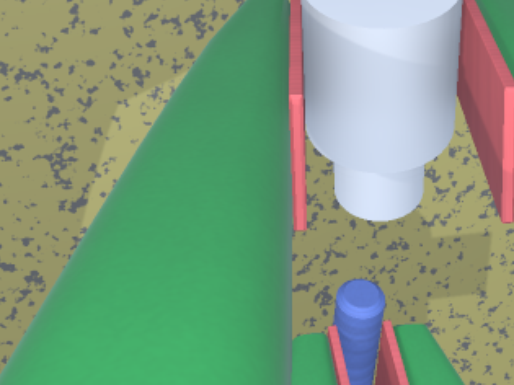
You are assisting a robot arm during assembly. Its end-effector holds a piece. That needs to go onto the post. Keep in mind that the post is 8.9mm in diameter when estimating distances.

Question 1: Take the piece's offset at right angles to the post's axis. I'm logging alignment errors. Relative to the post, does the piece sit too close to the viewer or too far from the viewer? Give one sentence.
It sits too close to the viewer.
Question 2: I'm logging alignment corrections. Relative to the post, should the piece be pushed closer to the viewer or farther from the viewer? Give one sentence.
It should be pushed farther from the viewer.
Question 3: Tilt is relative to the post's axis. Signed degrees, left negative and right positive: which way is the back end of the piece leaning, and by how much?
-5.1°
